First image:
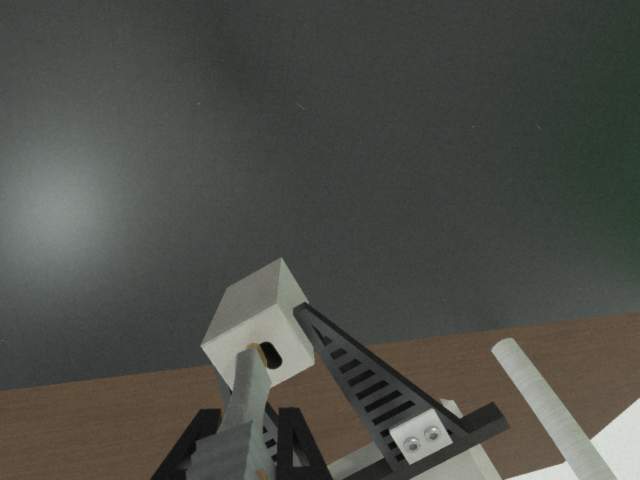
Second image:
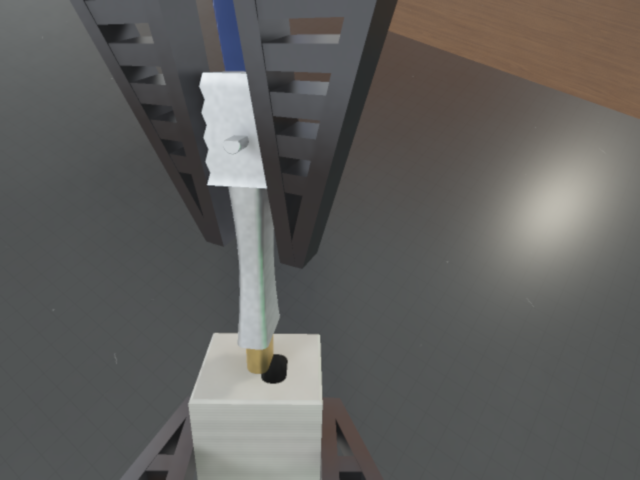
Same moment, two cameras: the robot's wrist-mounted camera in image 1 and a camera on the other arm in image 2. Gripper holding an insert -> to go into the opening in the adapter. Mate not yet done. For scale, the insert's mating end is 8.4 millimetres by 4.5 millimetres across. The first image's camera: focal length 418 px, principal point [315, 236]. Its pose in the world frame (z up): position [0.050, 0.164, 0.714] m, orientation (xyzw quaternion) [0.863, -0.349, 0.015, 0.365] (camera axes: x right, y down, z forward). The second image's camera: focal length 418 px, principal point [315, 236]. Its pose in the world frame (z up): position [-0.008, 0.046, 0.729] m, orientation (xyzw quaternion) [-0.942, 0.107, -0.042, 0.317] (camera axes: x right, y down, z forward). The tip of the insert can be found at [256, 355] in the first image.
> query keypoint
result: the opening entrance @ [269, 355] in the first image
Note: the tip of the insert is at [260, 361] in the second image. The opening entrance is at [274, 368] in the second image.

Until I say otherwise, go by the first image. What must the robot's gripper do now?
Roll the insert 8° counterclockwise, as seen from its rear end. Shift the insert 4 mm right. Then slide it straight in.
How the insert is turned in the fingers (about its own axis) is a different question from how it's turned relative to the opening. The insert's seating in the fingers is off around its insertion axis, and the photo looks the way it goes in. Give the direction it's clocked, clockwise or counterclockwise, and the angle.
counterclockwise, 22°
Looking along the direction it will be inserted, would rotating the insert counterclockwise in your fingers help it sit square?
No
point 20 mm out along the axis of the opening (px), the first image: [264, 396]
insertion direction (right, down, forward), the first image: [-0.05, -0.22, 0.97]
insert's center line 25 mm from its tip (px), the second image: [256, 254]
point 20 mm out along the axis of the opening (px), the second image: [273, 283]
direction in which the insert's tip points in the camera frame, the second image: [-0.02, 0.92, 0.38]
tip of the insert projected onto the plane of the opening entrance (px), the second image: [260, 361]
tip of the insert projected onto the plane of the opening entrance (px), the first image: [256, 355]
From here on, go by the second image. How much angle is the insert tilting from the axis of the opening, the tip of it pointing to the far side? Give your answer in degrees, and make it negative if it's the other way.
0
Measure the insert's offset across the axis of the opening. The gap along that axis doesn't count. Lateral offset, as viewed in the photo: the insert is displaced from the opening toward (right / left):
Left
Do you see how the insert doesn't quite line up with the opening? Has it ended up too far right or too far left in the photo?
It's ended up too far left.
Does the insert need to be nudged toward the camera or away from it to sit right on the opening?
Toward it
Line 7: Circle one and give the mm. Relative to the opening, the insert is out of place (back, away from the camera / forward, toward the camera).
Back, away from the camera, 2 mm
